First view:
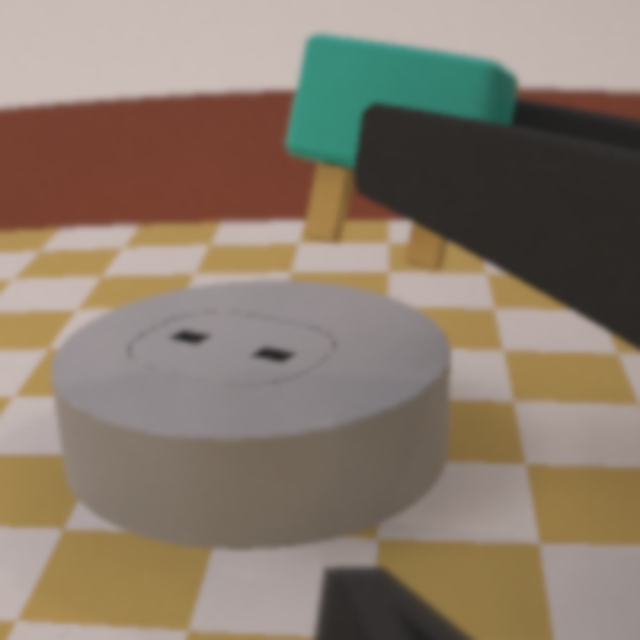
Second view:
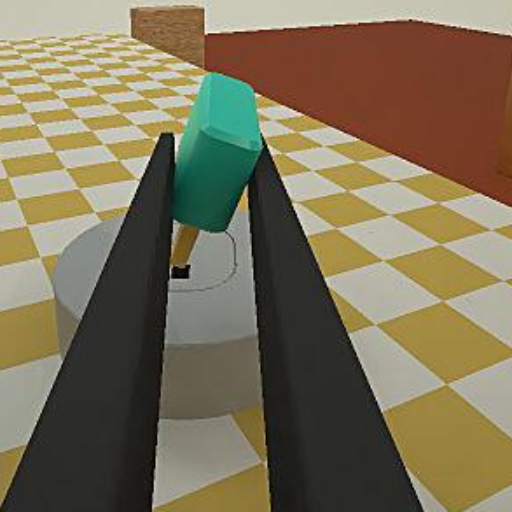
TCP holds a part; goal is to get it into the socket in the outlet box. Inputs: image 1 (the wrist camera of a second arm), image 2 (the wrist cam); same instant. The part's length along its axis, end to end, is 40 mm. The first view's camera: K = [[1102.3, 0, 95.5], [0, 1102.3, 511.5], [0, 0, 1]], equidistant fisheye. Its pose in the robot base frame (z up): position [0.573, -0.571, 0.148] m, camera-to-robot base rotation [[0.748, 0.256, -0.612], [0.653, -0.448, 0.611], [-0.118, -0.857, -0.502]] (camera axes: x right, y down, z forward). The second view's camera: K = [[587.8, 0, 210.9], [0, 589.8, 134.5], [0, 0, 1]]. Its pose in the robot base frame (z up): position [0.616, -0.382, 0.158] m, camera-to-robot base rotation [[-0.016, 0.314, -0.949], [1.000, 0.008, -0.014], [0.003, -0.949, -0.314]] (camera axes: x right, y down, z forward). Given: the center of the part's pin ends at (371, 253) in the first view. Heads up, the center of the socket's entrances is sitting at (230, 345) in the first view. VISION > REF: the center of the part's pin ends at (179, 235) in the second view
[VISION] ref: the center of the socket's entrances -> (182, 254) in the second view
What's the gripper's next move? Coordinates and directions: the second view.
Swing the part's tail end 19° left and 7° away from the camera, pivoting on its lower end. Move the part 1 mm right and 34 mm away from the camera. Then guide it straight in.
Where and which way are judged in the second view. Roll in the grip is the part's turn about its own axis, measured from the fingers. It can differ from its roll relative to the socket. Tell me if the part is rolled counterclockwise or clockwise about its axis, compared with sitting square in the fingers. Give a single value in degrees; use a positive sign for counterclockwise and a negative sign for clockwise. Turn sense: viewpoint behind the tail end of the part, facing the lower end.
-1
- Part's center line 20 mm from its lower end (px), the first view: (392, 151)
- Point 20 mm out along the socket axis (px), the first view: (224, 257)
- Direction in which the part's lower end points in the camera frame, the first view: [-0.17, 0.93, 0.32]
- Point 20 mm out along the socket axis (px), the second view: (181, 199)
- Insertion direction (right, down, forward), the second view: [0.00, 0.95, 0.31]
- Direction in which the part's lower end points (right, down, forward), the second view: [-0.34, 0.86, 0.38]
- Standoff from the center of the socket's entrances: 25 mm
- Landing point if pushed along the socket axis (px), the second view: (181, 315)
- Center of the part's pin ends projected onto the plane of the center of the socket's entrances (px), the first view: (373, 372)
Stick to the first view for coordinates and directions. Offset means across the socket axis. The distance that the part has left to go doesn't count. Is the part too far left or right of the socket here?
right
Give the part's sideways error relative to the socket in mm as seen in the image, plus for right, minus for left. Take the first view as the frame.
+29 mm
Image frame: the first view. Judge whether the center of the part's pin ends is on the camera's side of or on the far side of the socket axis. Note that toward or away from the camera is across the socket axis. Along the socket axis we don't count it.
Camera's side
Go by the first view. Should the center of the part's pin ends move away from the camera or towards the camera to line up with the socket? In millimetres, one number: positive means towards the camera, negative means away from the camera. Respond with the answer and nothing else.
-17
